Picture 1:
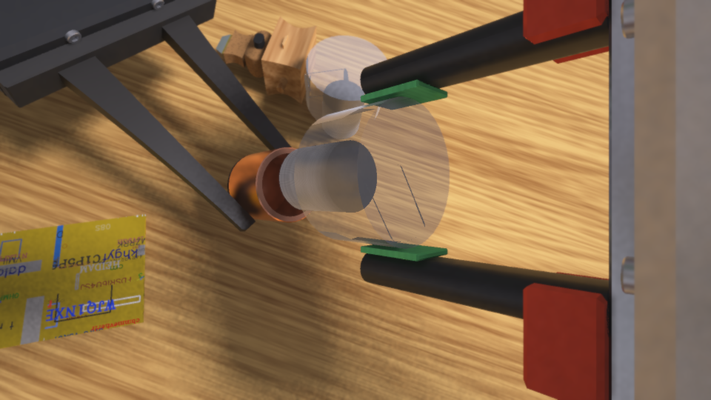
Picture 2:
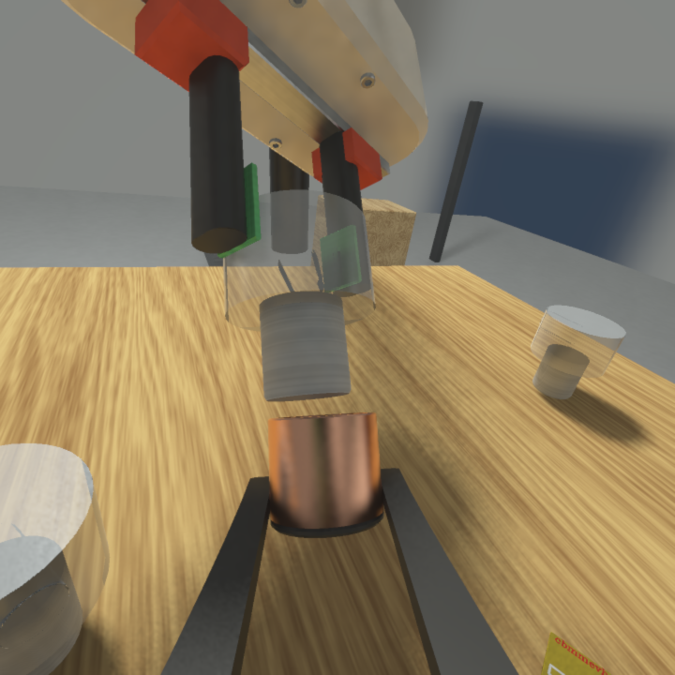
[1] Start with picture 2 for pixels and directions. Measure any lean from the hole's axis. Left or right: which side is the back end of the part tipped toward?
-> Left

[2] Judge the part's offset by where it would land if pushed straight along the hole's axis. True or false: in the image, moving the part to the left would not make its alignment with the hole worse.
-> False

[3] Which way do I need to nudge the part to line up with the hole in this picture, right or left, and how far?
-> Right, 3.5 mm

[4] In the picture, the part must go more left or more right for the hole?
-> More right

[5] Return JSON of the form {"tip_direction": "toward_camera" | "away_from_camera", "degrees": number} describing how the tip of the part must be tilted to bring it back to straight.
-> {"tip_direction": "away_from_camera", "degrees": 1.9}

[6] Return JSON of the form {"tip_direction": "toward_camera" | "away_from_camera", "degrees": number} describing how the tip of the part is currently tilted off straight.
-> {"tip_direction": "toward_camera", "degrees": 1.9}
